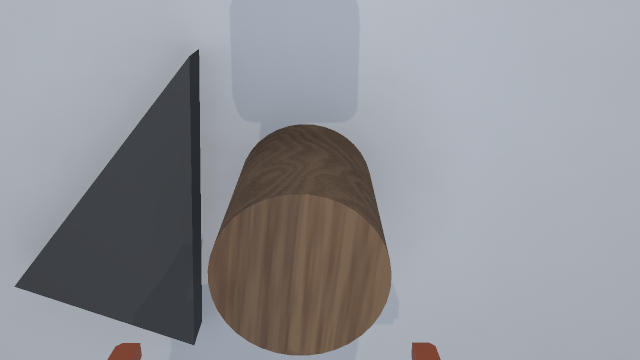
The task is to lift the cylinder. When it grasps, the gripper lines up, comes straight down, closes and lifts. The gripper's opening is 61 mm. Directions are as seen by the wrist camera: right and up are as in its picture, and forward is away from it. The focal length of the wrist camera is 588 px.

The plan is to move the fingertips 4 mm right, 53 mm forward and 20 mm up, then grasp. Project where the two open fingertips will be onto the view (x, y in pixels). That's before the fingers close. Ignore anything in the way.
(203, 237) and (396, 237)

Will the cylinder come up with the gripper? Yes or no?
Yes

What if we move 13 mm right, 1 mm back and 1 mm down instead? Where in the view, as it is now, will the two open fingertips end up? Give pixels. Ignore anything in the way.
(199, 355) and (472, 354)

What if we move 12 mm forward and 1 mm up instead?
(155, 331) and (404, 331)

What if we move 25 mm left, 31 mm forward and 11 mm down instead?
(85, 355) and (305, 355)

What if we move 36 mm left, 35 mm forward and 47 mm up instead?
(51, 150) and (264, 150)

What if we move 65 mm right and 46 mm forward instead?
(400, 305) and (601, 305)
